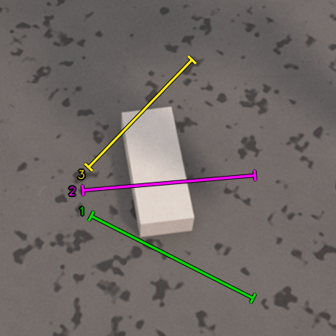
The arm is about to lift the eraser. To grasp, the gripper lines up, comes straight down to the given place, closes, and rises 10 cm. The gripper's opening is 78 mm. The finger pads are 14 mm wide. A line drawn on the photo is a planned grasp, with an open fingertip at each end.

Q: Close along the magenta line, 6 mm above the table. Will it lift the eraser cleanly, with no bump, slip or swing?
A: Yes.
